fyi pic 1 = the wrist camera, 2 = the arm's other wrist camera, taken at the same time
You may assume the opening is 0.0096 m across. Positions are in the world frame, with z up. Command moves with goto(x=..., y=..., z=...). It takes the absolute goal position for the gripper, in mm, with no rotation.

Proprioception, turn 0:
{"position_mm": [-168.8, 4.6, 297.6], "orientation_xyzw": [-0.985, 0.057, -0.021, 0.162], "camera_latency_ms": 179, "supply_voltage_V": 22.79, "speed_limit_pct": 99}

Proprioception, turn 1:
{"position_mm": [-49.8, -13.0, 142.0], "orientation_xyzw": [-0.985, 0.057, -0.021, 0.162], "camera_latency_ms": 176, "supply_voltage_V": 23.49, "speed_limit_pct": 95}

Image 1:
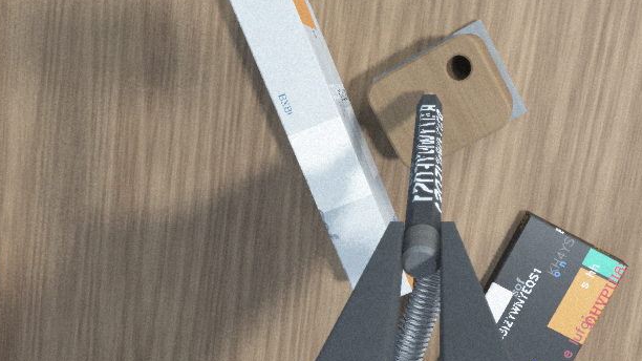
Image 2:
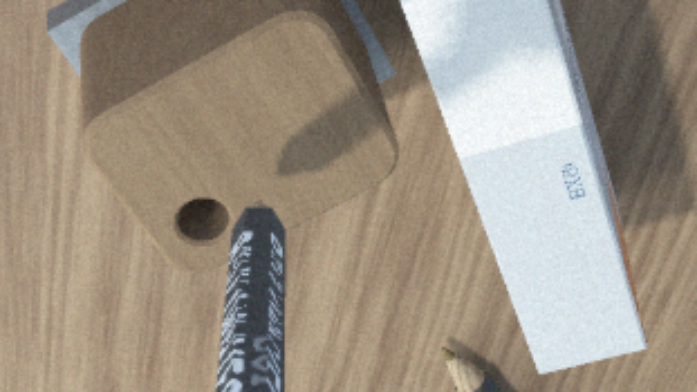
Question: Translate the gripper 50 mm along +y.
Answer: goto(x=-49.8, y=37.0, z=142.0)
